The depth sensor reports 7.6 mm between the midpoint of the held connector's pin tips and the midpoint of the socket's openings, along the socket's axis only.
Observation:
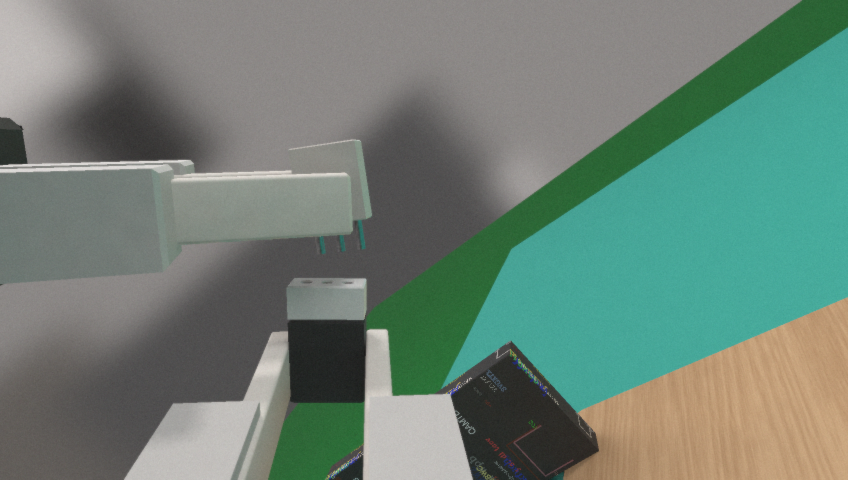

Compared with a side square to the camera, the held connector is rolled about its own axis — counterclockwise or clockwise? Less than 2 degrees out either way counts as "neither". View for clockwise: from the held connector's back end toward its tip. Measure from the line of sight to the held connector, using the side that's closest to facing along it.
Clockwise
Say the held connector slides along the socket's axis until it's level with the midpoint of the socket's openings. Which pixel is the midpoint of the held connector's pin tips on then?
(341, 281)
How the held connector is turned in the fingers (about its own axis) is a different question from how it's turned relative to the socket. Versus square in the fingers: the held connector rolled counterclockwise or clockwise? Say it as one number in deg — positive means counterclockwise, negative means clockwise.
-22
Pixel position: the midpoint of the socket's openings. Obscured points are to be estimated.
(327, 282)
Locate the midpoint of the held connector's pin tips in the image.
(341, 251)
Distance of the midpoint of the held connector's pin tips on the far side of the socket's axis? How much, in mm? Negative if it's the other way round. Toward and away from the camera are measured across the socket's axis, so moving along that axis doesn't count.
0
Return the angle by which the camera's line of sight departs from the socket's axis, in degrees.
75 degrees
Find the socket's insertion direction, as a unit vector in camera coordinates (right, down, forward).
[-0.02, 0.98, 0.19]
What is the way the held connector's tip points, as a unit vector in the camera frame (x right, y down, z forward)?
[0.13, 0.98, 0.13]
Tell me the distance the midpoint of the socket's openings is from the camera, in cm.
13.3 cm
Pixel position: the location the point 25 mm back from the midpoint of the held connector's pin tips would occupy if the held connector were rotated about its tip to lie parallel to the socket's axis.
(340, 147)
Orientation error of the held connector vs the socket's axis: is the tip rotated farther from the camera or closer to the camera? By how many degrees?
Closer, 5 degrees
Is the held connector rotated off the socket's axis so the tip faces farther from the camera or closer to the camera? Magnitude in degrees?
Closer, 5 degrees
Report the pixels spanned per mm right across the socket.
4.1
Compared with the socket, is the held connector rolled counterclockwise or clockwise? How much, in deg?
Clockwise, 9 degrees
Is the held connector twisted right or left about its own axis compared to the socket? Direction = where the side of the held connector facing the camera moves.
Left
